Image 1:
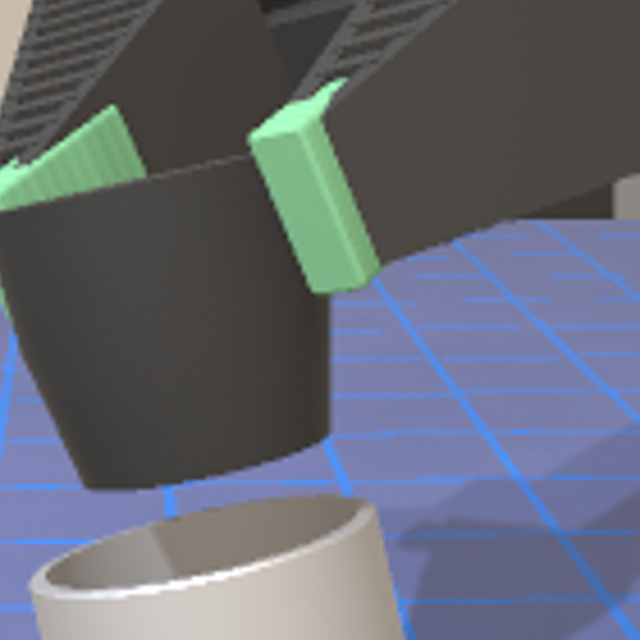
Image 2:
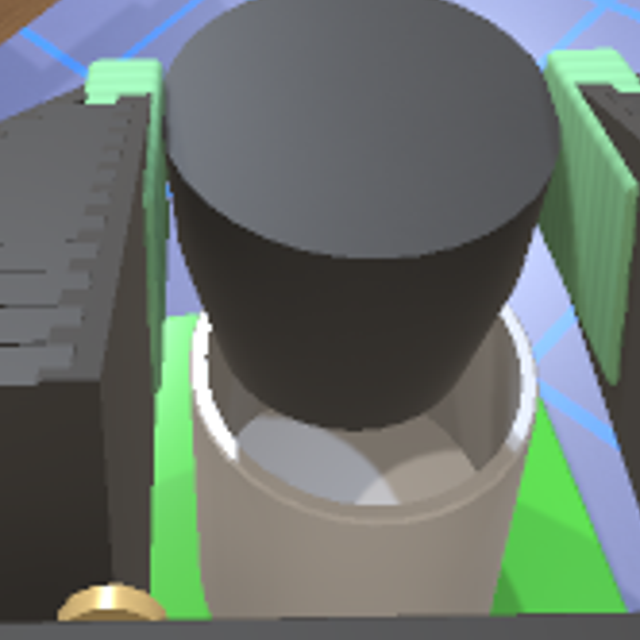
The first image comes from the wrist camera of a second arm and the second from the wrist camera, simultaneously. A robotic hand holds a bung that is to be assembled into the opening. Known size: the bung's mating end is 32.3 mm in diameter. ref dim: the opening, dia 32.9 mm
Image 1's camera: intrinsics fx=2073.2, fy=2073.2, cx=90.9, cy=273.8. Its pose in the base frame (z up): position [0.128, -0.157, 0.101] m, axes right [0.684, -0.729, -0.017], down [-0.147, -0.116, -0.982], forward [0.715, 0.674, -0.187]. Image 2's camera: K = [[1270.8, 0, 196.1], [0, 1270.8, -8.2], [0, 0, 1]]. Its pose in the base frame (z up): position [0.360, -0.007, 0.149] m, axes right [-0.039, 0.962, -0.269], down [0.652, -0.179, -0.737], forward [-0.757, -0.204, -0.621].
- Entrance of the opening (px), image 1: [200, 541]
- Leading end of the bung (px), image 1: [206, 458]
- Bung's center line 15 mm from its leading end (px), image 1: [174, 315]
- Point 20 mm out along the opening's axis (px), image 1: [158, 352]
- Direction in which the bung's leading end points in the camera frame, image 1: [0.22, 0.97, 0.05]
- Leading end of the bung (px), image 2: [342, 316]
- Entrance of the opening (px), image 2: [361, 359]
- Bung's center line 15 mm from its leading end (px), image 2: [349, 215]
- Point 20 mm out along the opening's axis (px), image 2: [372, 231]
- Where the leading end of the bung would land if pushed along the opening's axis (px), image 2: [339, 367]
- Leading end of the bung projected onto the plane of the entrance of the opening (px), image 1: [224, 537]
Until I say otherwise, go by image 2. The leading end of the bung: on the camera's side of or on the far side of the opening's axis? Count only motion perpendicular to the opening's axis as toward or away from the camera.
Camera's side
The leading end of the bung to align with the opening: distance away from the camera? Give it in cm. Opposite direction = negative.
0.13
